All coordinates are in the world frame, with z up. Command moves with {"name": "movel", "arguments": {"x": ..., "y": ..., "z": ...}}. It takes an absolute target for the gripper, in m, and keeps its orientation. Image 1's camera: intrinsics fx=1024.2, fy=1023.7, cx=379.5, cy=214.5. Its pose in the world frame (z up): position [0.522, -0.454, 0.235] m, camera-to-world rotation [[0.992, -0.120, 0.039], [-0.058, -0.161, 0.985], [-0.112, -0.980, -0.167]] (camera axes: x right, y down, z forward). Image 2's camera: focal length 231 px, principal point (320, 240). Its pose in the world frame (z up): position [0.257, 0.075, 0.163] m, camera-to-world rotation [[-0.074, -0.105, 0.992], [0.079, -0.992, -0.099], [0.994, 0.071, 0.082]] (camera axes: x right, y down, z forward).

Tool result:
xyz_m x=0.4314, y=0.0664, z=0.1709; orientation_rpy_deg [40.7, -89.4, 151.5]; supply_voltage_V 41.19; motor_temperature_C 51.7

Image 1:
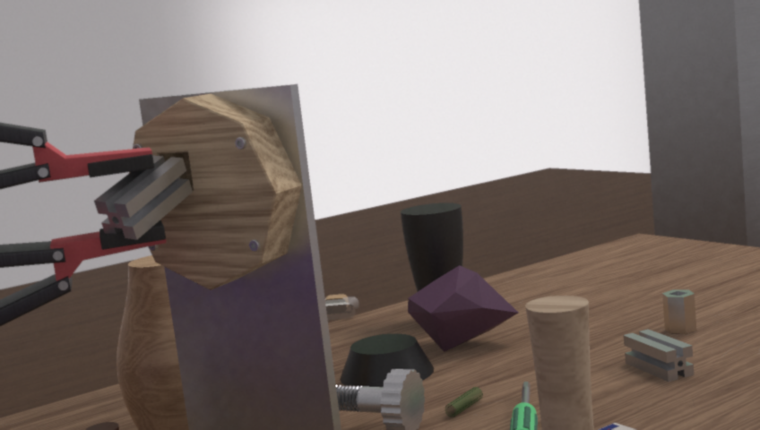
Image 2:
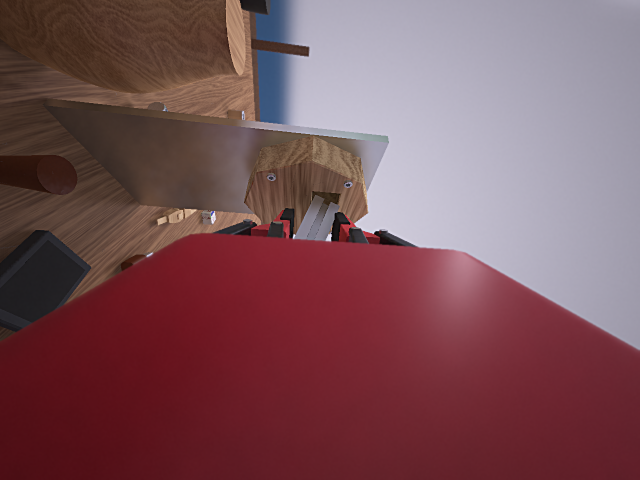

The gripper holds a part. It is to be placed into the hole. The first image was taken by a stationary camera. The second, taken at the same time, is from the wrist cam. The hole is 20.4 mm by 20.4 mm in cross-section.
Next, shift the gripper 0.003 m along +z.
{"name": "movel", "arguments": {"x": 0.4314, "y": 0.0664, "z": 0.1739}}
